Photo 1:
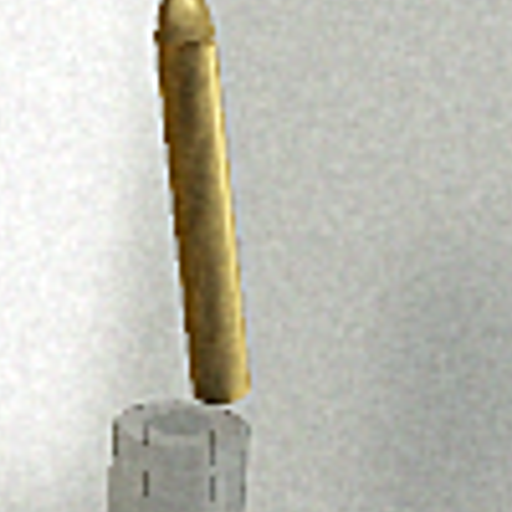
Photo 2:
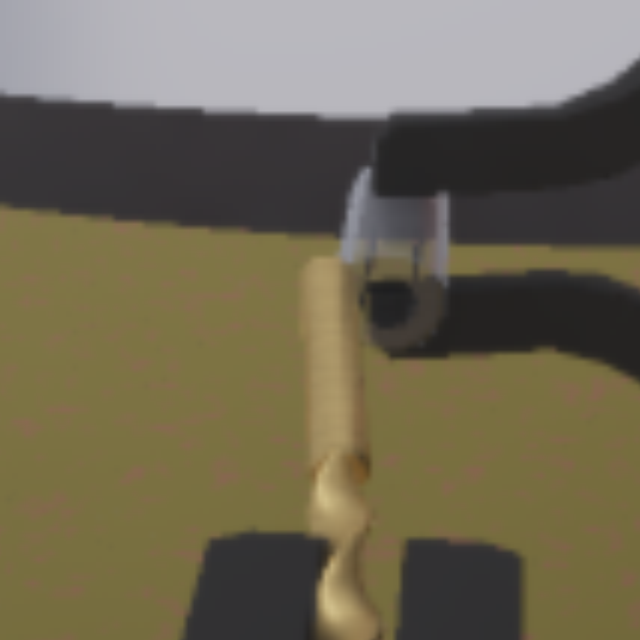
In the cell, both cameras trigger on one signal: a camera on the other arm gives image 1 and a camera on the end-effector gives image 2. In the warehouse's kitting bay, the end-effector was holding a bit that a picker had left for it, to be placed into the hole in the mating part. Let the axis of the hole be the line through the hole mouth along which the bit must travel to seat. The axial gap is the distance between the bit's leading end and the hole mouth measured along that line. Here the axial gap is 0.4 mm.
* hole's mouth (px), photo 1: (181,422)
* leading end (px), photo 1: (221,394)
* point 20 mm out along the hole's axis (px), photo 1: (193,167)
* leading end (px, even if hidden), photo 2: (328,275)
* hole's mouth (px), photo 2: (388,303)
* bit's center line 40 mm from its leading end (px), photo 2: (345,569)
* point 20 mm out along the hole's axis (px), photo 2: (376,406)
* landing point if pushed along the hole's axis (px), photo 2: (328,273)
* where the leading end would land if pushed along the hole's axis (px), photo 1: (221,399)

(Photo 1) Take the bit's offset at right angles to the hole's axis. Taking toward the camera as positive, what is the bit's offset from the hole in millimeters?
-5.2 mm

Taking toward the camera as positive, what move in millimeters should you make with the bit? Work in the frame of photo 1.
5.2 mm

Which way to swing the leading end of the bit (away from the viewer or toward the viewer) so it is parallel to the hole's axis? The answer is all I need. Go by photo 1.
toward

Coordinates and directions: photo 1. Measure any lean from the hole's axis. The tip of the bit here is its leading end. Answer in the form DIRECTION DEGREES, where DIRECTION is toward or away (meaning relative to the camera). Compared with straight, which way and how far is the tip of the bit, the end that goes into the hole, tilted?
away 6

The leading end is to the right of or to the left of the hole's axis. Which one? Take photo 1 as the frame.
right

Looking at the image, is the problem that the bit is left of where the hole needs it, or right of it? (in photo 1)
It's right of it.

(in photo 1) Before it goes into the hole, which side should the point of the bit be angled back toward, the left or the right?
It should be angled back toward the left.

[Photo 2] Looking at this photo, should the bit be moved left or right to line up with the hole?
It should be moved right.
